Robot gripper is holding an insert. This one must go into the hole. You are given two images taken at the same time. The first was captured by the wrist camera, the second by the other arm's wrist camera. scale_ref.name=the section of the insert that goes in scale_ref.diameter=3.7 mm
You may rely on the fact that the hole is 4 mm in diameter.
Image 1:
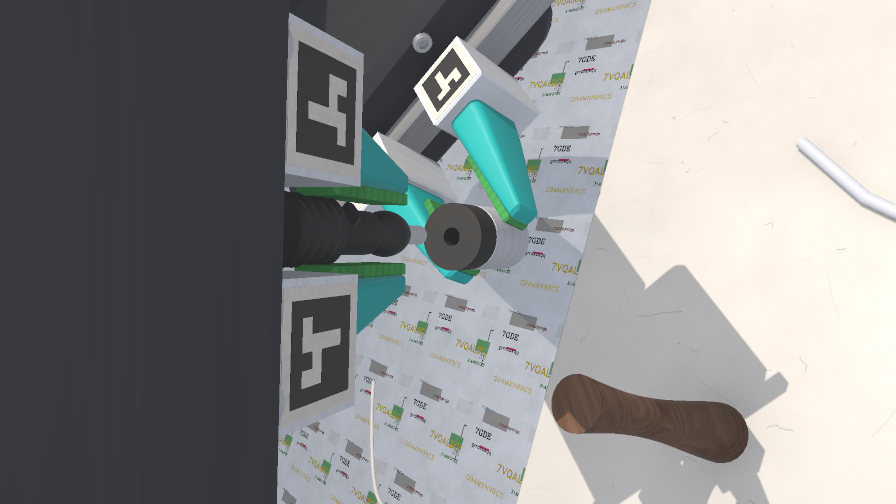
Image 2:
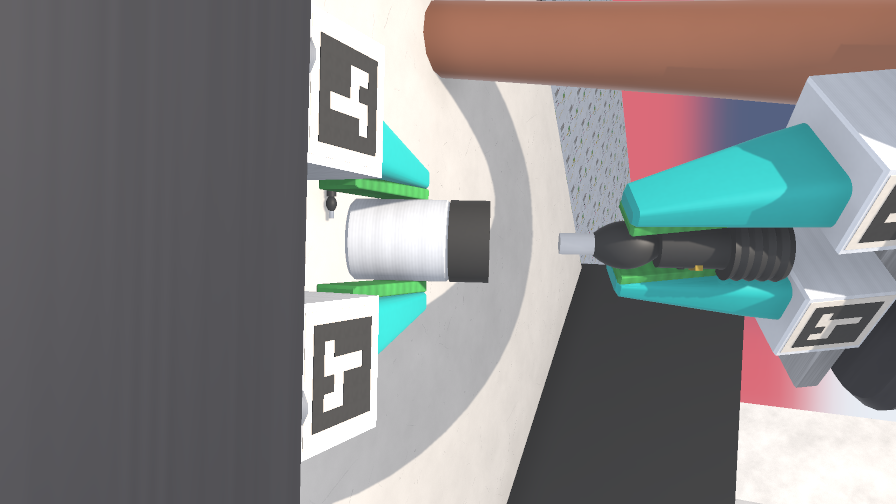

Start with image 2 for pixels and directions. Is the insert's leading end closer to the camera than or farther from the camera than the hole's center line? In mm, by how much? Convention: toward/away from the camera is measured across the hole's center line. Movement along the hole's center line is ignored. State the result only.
0.0 mm

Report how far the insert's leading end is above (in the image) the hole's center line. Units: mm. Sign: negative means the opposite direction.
0.0

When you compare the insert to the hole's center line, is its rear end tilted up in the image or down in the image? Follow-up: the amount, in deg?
0.0°

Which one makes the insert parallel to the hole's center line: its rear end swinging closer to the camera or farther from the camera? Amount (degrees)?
0.0°
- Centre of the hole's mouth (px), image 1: (451, 236)
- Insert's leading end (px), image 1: (419, 235)
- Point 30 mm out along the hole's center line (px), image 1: (359, 232)
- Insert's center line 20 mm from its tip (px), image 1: (352, 232)
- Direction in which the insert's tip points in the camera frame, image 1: [0.52, 0.00, 0.85]
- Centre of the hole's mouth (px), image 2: (489, 241)
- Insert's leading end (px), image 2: (559, 243)
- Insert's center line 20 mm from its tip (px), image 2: (677, 246)
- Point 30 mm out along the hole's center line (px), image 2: (665, 245)
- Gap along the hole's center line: 12.0 mm
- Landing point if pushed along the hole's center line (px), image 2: (489, 241)
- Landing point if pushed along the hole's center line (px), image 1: (451, 236)

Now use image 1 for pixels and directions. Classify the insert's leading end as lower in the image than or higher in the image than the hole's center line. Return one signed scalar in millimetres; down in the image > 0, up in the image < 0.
0.0
